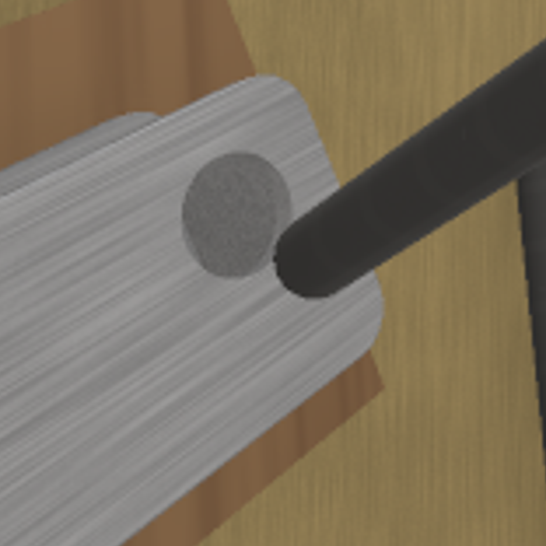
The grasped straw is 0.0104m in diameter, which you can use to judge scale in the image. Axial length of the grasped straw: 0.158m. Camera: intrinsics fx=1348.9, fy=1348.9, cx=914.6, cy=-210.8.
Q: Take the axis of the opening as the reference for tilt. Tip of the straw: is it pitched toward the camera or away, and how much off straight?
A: Away, 14°
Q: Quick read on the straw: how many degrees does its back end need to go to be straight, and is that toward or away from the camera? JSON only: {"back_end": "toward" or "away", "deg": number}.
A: {"back_end": "away", "deg": 14}
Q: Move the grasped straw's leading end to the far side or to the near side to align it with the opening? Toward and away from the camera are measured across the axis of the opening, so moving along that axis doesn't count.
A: Far side
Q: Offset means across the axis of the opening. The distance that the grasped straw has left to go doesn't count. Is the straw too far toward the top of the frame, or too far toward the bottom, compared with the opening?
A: Too far toward the bottom
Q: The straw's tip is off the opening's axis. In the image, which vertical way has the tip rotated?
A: Down
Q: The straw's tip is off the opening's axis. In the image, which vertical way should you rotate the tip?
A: Up
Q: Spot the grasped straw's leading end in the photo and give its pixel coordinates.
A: (316, 256)
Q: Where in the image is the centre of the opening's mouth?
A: (238, 214)
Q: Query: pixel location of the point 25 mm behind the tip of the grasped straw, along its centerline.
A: (408, 194)
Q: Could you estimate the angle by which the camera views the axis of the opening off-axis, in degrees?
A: 36°
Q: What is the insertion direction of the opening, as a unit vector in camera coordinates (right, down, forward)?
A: [-0.86, 0.29, 0.42]
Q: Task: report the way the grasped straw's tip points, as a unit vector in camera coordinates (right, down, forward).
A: [-0.67, 0.48, 0.56]
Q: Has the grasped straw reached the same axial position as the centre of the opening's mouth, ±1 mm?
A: No
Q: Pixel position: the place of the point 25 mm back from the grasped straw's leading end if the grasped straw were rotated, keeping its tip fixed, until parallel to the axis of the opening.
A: (459, 227)
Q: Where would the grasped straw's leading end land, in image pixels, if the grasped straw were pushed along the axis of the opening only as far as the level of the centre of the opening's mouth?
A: (187, 283)
